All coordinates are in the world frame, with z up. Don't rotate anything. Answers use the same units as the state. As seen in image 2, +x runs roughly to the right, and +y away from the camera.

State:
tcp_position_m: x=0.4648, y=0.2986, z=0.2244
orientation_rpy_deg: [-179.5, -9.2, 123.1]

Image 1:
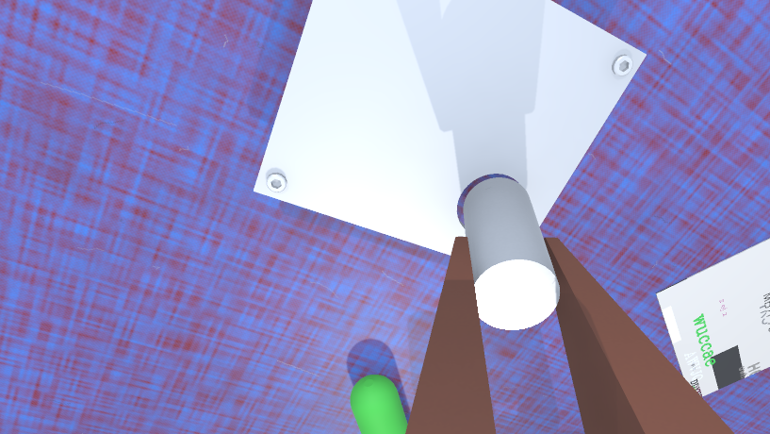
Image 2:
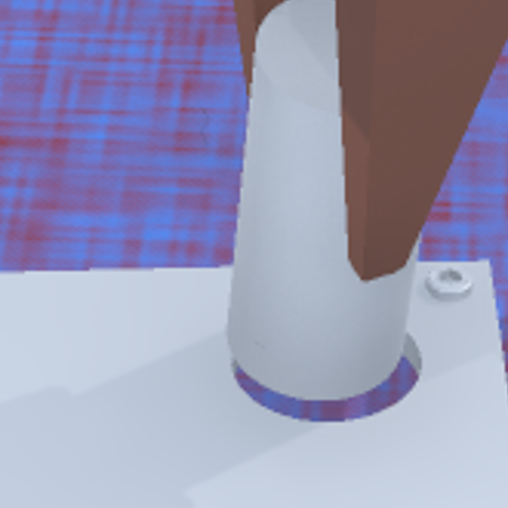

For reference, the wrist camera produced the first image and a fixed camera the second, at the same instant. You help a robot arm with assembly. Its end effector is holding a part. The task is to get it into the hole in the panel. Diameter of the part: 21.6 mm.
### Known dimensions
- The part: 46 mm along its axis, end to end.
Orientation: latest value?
[-179.5, -9.2, 123.1]

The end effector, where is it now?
x=0.4648, y=0.2986, z=0.2244
